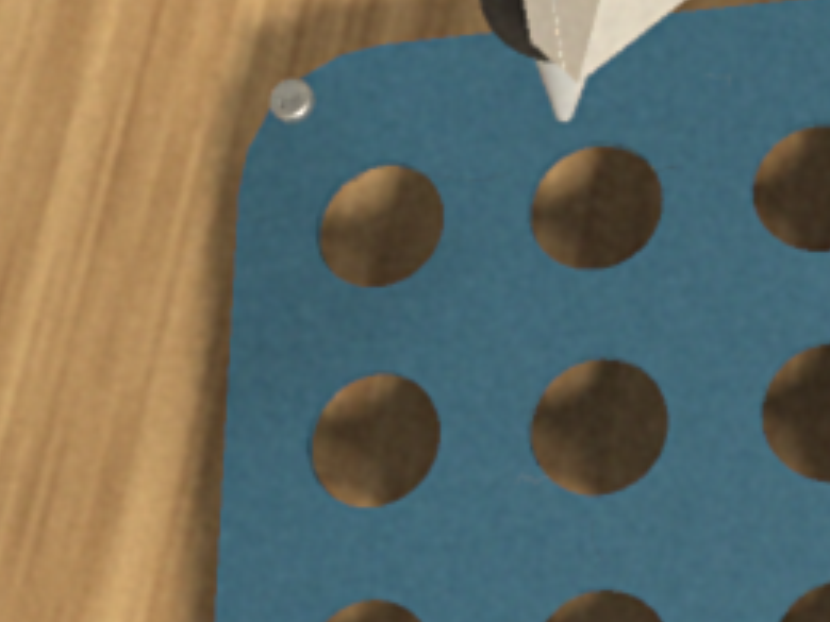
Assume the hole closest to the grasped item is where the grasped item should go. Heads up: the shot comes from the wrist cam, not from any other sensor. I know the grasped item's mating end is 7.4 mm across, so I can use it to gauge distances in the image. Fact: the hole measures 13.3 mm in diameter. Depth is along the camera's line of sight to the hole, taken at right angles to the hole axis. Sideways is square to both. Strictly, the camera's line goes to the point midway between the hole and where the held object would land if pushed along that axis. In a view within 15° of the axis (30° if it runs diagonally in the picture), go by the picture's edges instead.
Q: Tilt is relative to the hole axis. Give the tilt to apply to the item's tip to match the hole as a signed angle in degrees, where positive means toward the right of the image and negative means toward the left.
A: +15°
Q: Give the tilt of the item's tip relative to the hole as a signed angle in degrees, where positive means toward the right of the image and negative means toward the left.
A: -15°
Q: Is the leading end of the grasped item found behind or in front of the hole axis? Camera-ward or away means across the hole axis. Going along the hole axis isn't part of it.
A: In front
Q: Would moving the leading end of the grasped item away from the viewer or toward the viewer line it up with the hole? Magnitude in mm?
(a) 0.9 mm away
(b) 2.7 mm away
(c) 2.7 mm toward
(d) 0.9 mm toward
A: a
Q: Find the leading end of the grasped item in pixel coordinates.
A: (563, 113)
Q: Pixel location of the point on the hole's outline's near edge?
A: (627, 260)
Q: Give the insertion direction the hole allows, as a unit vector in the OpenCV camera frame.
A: [0.22, 0.32, 0.92]
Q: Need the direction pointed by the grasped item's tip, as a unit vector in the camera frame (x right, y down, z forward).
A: [0.00, 0.45, 0.89]
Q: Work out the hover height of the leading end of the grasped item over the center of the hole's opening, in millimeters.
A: 21.8
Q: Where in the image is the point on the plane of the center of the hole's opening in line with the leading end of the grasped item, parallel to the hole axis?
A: (615, 203)
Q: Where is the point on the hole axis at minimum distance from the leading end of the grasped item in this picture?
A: (541, 115)
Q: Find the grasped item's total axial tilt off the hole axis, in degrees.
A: 15
